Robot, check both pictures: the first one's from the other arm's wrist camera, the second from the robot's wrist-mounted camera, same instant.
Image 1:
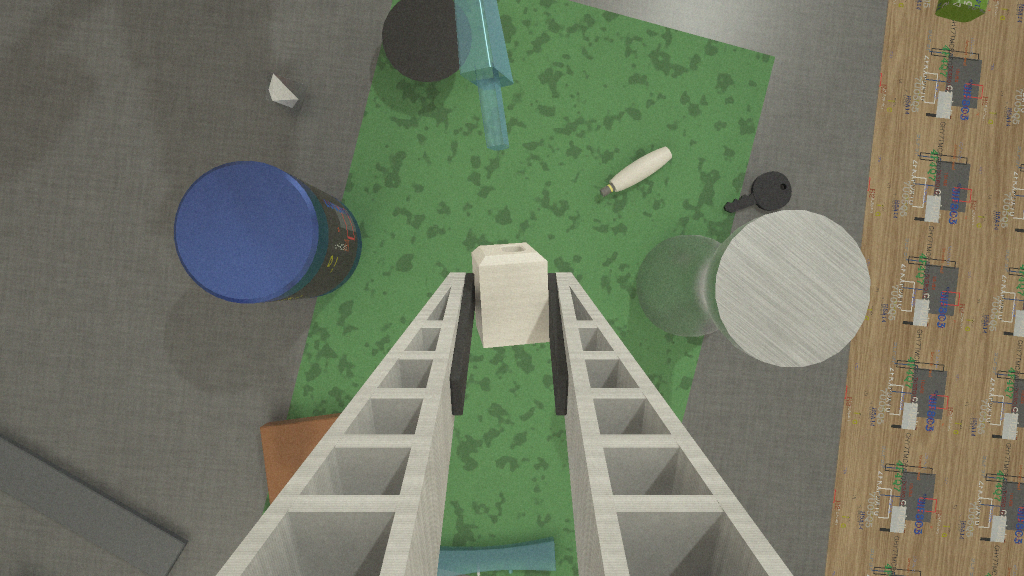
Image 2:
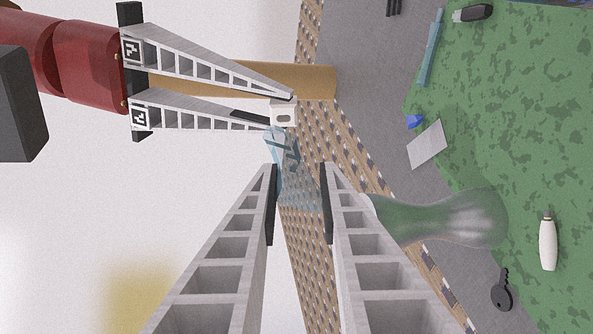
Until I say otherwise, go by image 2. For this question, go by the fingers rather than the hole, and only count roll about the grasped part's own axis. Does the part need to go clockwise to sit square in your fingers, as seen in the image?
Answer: No

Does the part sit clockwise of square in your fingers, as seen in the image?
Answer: Yes

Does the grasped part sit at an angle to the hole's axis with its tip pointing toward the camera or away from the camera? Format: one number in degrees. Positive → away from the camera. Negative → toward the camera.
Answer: 6

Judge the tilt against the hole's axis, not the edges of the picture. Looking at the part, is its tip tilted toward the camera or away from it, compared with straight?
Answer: away

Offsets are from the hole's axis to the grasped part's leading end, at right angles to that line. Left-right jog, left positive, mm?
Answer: -3.8 mm

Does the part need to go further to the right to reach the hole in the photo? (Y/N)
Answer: Y

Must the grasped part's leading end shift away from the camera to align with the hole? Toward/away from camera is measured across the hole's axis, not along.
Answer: yes

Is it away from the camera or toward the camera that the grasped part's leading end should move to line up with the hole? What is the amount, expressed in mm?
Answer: 2.1 mm away

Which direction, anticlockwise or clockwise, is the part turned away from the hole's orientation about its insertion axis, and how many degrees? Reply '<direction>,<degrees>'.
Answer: clockwise,23

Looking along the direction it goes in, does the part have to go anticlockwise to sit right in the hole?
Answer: Yes
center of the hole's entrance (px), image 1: (512, 248)
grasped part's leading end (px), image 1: (498, 147)
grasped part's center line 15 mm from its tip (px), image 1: (488, 81)
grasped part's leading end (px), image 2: (276, 128)
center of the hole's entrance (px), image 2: (283, 118)
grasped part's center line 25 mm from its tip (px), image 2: (281, 142)
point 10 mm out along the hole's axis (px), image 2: (283, 124)
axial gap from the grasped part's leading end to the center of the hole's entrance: 23.9 mm
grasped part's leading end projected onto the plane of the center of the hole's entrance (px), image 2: (278, 115)
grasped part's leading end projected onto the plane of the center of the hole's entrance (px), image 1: (503, 251)

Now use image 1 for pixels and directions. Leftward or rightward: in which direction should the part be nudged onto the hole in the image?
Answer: Rightward

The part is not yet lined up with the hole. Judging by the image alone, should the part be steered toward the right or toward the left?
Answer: Toward the right
